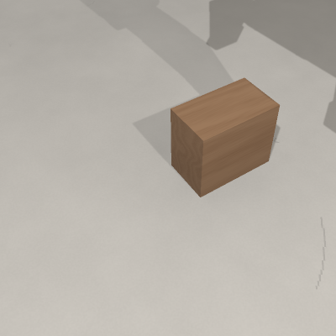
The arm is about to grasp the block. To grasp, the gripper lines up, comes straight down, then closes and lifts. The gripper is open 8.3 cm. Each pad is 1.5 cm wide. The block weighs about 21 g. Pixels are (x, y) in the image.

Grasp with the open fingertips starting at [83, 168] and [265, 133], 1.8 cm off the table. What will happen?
A finger hits the block on the way in.
